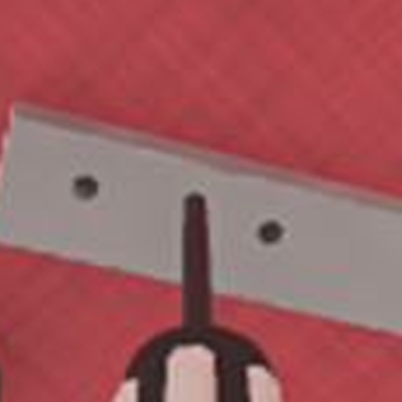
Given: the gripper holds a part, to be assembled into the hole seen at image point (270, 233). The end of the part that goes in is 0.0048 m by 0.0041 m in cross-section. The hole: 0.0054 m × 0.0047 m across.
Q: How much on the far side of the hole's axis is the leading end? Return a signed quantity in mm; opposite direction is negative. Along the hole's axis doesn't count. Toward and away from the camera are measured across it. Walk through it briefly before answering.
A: Leading end at (194, 203), hole at (270, 233)
Gap along the axis ≈ 7.4 mm
Pushed straight in, it lands at (190, 187)
Its miss has a component of 69.6 px nearer to the camera
Scale that way ≈ 4.88 px/mm
Offset = 69.6 / 4.88 = 14.3 mm
=> -14.3

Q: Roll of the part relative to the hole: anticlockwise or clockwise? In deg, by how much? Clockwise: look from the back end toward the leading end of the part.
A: Can't tell exactly from this view: probably between 8° clockwise and 28° anticlockwise. I'd look again from closer, or from another side.
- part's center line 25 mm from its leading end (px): (196, 272)
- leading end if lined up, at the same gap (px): (277, 249)
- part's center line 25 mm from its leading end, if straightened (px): (212, 264)
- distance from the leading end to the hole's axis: 18.1 mm
